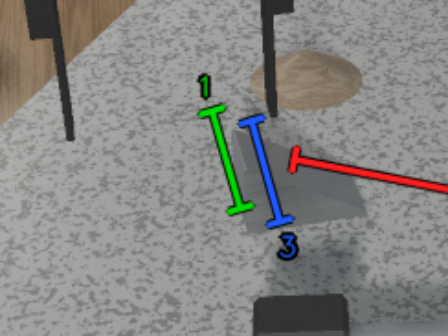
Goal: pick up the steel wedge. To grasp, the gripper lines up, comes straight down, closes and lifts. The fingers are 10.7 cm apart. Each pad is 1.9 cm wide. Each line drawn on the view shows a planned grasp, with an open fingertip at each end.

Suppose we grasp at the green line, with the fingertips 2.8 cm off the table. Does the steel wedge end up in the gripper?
No
